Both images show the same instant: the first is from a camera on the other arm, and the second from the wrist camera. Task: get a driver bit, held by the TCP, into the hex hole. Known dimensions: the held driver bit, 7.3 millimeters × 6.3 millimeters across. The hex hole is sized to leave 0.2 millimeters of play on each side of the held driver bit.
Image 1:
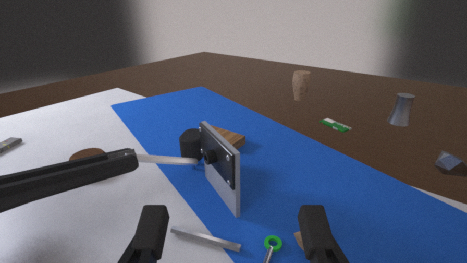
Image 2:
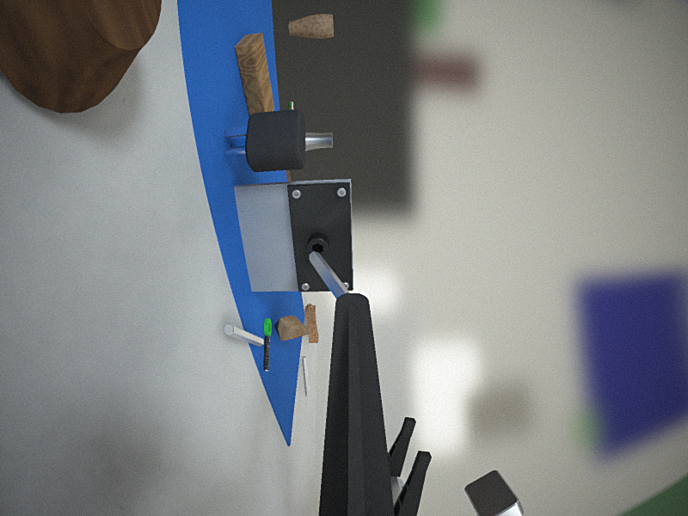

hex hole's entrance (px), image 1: x=205, y=158
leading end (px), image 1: x=196, y=162
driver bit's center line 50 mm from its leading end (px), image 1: x=146, y=158
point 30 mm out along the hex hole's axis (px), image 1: x=177, y=166
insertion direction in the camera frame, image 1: [0.88, -0.22, 0.42]
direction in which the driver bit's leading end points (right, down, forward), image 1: [0.82, 0.13, 0.55]
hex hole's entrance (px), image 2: x=317, y=248
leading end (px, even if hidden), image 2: x=313, y=256
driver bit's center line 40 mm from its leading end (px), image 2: x=337, y=288
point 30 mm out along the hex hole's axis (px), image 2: x=313, y=272
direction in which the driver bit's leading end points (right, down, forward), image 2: [-0.37, -0.41, 0.83]
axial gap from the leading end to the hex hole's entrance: 10 mm
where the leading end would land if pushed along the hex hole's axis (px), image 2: x=315, y=248
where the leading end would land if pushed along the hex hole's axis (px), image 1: x=205, y=159
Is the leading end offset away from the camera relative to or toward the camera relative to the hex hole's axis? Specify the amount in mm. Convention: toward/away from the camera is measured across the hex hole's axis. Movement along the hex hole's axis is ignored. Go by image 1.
away, 1 mm
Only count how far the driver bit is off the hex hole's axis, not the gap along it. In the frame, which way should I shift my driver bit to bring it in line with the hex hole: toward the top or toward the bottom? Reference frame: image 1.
top
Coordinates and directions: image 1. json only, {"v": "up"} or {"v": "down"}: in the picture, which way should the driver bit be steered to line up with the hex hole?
{"v": "up"}
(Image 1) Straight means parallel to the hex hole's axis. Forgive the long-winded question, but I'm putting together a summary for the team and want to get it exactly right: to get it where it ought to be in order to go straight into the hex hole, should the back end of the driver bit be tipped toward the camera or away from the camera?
Away
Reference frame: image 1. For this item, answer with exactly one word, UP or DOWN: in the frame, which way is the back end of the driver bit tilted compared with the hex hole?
UP
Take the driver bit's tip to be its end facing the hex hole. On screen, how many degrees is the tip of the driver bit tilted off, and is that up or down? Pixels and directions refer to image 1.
18.2°, down
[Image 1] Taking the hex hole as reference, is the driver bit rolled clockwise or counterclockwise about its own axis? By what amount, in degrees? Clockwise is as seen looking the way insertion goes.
0.0 deg
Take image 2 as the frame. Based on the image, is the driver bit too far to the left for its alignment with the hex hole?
Yes
